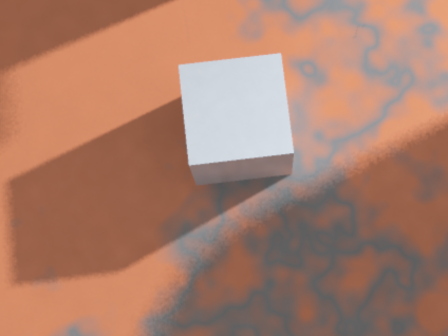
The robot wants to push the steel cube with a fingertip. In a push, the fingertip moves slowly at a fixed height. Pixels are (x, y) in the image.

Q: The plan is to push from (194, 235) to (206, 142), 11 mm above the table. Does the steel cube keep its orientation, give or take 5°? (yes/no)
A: no
